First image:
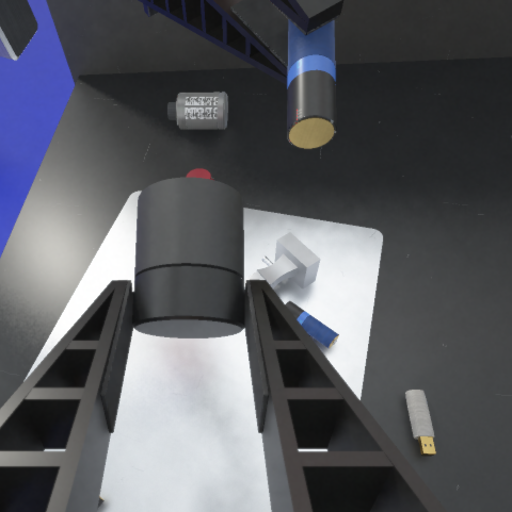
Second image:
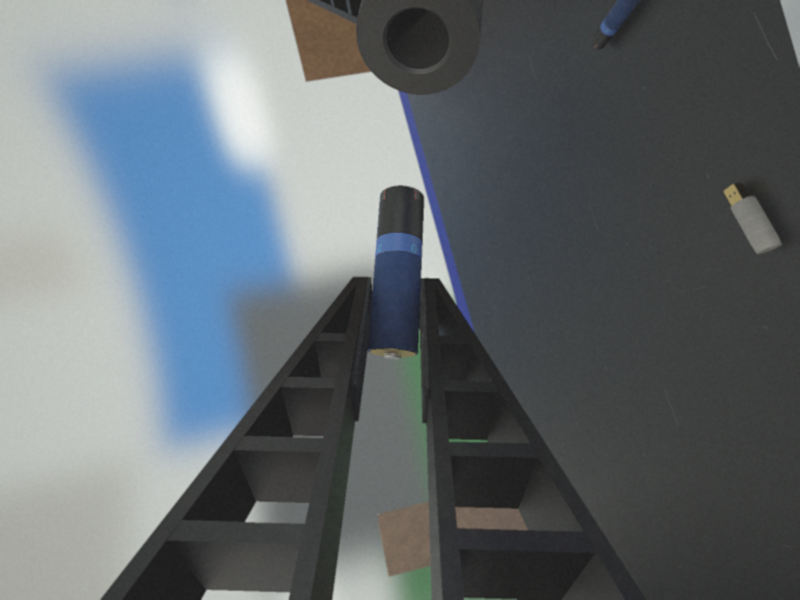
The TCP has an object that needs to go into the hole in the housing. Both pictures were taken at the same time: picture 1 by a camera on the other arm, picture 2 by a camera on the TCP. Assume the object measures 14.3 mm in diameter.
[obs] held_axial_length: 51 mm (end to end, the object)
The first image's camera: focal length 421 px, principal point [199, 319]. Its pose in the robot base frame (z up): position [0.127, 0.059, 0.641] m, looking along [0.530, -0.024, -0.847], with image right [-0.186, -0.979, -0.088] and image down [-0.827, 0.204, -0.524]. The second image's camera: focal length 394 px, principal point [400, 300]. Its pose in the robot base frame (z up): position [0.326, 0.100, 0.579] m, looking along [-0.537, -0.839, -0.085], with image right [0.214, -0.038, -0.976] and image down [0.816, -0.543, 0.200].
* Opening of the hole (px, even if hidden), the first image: [190, 205]
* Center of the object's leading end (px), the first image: [311, 134]
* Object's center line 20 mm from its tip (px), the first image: [311, 79]
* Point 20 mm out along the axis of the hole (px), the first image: [191, 144]
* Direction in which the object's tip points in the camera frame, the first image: [-0.07, 0.96, -0.27]
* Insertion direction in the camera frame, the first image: [-0.01, 0.98, -0.20]
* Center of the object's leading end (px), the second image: [402, 197]
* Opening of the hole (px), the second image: [417, 43]
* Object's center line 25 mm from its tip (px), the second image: [397, 270]
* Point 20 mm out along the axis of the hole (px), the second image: [407, 104]
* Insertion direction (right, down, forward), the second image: [0.13, -0.93, 0.34]
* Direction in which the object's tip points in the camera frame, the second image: [0.05, -0.95, 0.29]
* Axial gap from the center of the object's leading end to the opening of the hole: 21.2 mm
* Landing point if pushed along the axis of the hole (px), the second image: [410, 144]
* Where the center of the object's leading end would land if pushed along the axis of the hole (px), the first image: [314, 200]
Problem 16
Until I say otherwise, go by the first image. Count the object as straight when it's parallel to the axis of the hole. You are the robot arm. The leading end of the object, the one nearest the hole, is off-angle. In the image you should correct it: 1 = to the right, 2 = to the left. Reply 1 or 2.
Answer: 1
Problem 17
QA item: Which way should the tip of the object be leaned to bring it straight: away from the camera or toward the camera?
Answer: The tip should be leaned 4.4° away from the camera.
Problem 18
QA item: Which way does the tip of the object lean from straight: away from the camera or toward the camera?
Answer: The tip leans 4.4° toward the camera.
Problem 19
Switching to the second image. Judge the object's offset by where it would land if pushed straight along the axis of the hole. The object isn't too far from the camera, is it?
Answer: Yes, it is.
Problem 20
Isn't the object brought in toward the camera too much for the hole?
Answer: No
